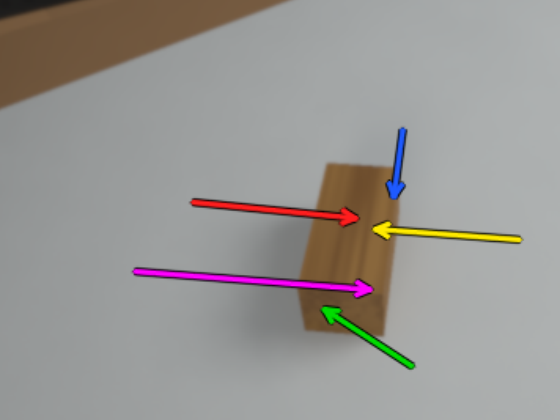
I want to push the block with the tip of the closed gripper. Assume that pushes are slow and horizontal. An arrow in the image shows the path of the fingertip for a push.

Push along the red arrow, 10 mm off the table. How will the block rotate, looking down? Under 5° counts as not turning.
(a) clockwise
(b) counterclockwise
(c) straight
a
